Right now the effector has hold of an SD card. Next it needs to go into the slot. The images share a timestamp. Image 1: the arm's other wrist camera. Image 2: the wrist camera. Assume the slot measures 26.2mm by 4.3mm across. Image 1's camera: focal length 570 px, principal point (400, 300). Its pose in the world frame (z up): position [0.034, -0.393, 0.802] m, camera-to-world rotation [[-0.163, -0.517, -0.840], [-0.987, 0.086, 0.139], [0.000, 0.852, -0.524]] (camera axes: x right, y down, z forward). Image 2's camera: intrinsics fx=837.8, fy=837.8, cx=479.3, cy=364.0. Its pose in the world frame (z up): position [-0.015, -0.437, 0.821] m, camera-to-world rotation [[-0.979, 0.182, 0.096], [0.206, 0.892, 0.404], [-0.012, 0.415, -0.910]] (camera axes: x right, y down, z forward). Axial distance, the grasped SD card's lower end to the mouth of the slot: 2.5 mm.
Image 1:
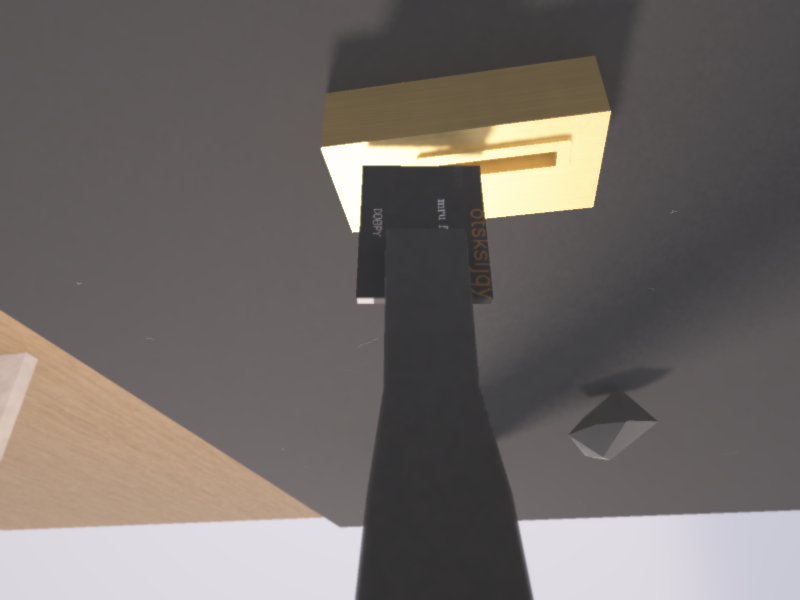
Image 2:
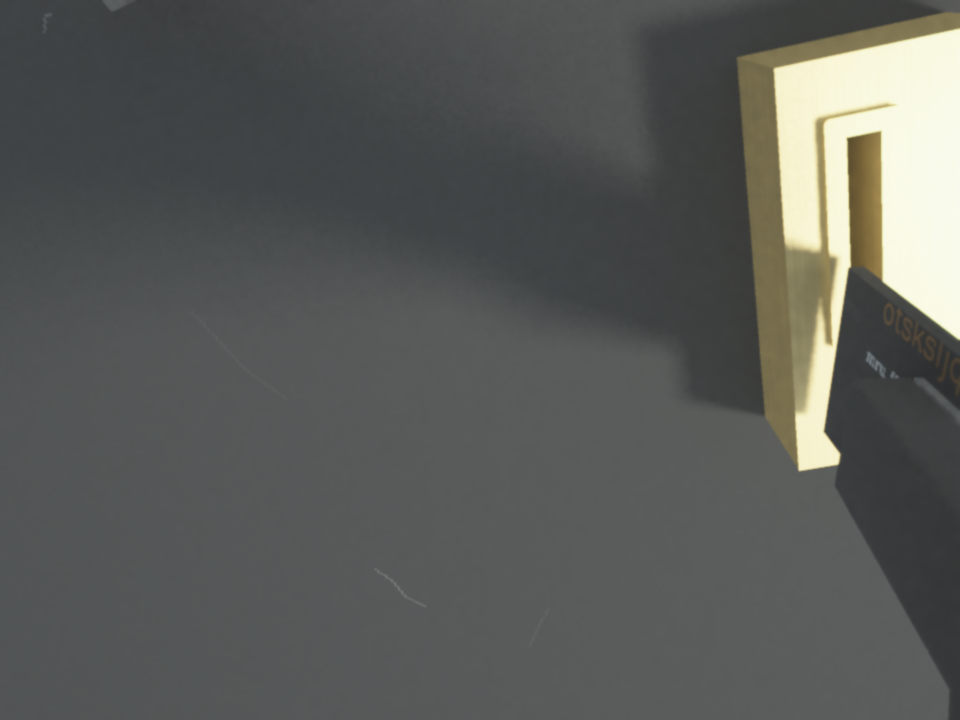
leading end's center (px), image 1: (420, 168)
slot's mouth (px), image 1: (493, 166)
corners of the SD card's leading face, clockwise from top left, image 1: (362, 164), (479, 164), (478, 172), (362, 171)
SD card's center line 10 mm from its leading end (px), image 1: (421, 205)
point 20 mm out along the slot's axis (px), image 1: (501, 242)
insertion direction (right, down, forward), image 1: [0.00, -0.85, 0.52]
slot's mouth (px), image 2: (866, 235)
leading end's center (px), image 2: (842, 352)
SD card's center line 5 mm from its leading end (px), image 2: (857, 368)
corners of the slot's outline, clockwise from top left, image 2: (846, 137), (881, 129), (884, 324), (851, 330)
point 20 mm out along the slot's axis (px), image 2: (942, 286)
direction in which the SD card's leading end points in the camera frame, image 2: [0.01, -0.41, 0.91]
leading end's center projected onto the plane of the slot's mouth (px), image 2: (835, 345)
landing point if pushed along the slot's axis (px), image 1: (420, 159)

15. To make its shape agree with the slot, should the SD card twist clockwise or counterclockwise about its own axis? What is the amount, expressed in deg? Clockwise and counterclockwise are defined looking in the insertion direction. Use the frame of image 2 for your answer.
counterclockwise, 10 degrees

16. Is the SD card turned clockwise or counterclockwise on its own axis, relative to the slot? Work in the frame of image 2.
clockwise

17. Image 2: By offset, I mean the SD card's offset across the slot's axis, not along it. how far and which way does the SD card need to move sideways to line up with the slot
1.3 mm right

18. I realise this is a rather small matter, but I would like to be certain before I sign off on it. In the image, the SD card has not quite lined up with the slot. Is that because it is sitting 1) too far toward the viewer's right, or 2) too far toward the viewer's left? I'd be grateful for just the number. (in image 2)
2

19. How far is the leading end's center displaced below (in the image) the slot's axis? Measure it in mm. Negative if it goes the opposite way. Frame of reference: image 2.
15.4

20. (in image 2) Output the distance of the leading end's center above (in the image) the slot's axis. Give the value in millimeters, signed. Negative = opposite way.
-15.4
